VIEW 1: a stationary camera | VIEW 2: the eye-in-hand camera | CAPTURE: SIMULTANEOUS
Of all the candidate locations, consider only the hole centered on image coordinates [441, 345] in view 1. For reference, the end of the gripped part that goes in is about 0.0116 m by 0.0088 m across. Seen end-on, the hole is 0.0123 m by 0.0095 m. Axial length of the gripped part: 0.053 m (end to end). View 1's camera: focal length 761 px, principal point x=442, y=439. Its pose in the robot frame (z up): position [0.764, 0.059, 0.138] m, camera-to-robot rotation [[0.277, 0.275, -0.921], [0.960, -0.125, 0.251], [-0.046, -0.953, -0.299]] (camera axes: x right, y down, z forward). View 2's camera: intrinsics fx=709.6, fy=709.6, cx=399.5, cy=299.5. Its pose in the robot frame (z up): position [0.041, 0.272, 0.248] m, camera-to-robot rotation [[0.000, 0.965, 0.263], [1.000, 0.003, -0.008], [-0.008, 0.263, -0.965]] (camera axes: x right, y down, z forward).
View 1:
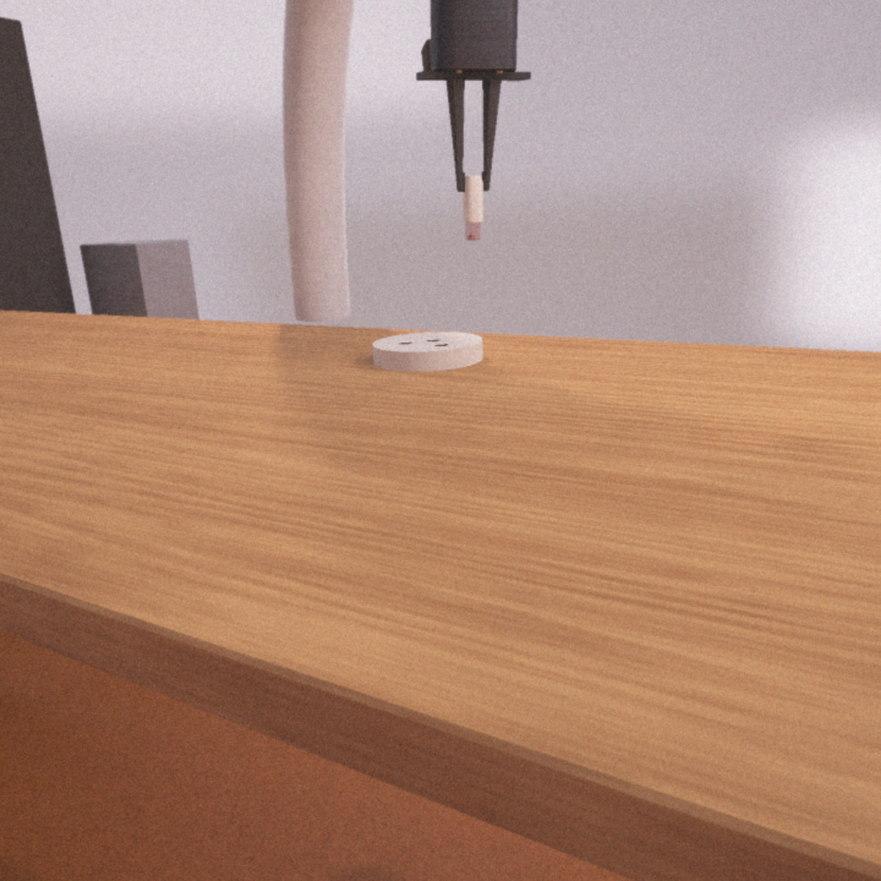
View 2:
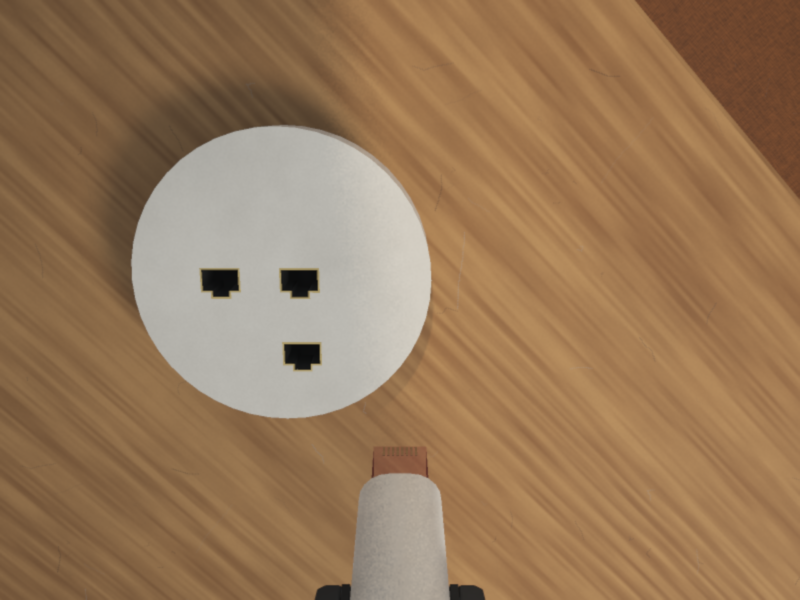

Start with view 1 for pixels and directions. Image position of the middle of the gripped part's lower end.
x=472, y=239
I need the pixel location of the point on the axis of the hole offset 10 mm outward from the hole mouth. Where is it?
x=441, y=333
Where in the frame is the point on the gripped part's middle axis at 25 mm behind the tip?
x=472, y=209
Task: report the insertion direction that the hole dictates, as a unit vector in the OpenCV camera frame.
[0.05, 0.95, 0.30]
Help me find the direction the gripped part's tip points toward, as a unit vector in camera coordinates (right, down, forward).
[0.01, 0.92, 0.38]
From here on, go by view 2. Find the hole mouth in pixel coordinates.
x=302, y=353
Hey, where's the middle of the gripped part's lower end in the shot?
x=400, y=458
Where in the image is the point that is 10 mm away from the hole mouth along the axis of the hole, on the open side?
x=297, y=363
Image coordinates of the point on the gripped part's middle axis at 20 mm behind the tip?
x=400, y=516
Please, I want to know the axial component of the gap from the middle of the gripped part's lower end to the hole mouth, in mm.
87.9
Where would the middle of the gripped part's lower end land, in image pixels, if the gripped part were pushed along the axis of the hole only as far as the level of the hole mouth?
x=402, y=335
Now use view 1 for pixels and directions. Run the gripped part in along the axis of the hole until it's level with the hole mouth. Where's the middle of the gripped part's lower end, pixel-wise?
x=476, y=340
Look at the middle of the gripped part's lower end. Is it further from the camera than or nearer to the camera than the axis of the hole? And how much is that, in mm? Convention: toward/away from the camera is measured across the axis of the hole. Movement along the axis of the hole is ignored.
16.5 mm further
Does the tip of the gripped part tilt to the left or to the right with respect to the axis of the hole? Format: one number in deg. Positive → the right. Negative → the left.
-2
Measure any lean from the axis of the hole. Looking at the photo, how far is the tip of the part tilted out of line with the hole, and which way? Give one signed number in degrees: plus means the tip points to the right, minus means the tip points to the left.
-2°
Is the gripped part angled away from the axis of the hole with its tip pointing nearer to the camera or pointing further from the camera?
Further
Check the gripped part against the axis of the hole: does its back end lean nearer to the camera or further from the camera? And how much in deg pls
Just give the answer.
5° nearer
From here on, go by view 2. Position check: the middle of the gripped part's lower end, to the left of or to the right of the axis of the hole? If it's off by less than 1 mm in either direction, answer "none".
Right
